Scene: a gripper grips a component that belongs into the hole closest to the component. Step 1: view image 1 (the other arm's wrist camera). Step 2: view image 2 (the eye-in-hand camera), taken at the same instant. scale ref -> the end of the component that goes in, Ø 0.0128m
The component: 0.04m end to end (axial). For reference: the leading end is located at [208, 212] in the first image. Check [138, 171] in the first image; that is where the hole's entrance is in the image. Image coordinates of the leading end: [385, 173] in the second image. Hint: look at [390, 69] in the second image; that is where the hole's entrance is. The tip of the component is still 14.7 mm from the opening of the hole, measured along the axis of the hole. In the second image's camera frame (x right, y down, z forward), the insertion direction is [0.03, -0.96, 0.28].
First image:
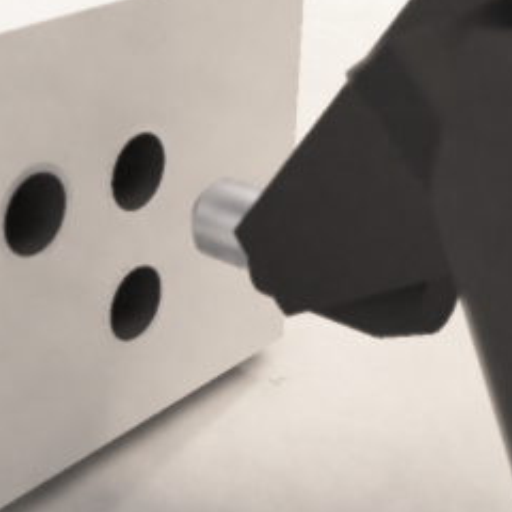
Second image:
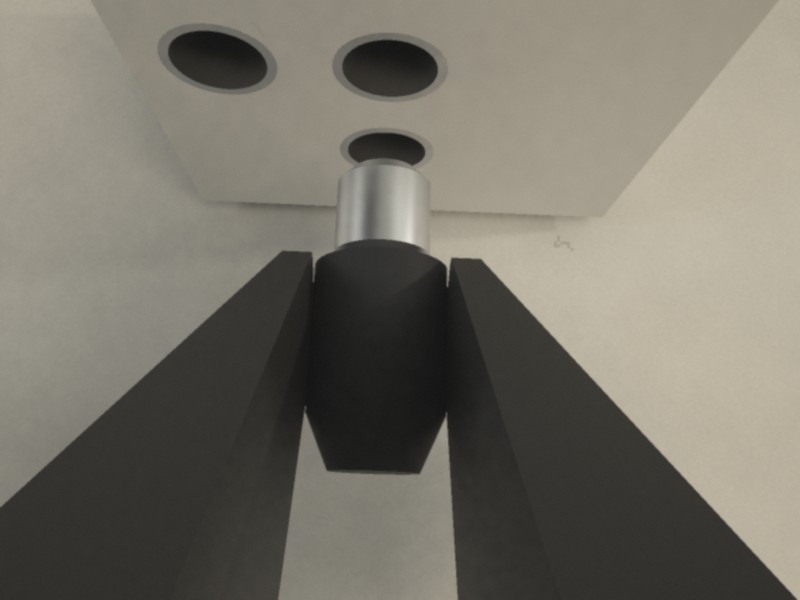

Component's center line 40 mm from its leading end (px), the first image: [441, 294]
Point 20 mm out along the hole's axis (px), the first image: [237, 205]
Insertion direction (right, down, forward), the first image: [-0.71, -0.22, 0.67]
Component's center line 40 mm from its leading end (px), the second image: [373, 471]
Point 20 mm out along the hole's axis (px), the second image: [385, 201]
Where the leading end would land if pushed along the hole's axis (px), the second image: [388, 81]
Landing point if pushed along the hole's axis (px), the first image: [137, 187]
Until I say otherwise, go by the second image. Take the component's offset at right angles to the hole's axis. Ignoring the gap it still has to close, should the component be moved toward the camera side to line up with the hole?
Yes
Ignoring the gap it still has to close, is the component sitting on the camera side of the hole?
No
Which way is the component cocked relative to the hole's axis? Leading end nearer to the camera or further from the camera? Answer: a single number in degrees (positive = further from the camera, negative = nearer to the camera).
0
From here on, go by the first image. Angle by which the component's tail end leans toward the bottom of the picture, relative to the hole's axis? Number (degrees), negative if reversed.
0
